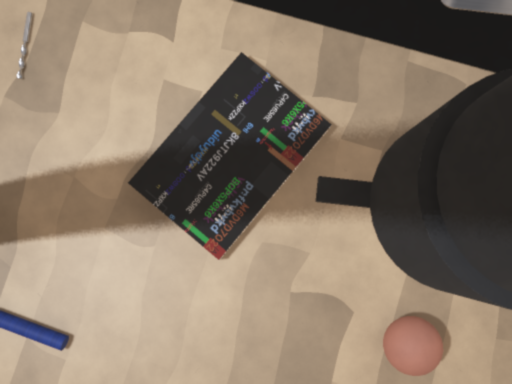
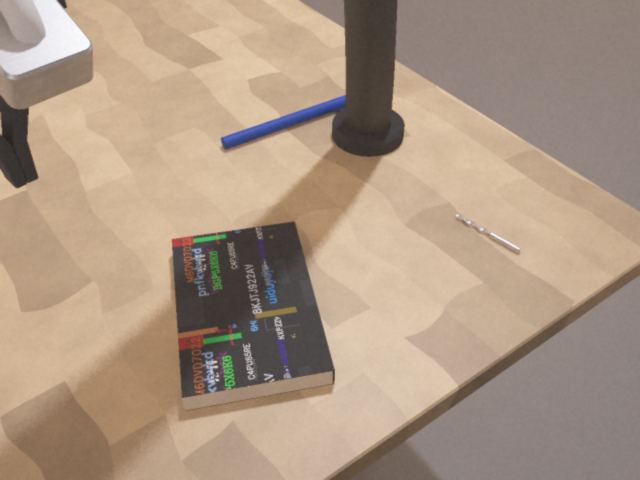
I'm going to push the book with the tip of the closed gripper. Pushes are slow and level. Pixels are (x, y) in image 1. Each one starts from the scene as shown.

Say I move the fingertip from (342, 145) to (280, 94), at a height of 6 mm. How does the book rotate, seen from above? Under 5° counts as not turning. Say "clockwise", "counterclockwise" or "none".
counterclockwise

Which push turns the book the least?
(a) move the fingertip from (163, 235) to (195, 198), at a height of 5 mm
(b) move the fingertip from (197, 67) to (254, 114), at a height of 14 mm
(a)

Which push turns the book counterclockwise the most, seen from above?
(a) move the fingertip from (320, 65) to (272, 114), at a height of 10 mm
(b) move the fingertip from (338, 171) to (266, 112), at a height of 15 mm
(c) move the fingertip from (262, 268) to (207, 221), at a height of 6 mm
(b)

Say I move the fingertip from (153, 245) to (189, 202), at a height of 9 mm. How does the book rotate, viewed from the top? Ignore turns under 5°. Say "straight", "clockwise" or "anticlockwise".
straight

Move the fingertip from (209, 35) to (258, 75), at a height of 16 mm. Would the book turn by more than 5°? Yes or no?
Yes
